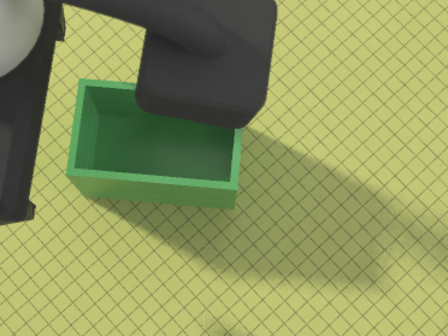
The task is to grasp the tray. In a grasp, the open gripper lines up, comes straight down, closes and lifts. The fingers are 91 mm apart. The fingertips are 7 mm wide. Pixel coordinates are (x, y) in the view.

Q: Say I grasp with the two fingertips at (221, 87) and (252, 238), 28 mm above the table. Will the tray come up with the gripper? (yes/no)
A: no
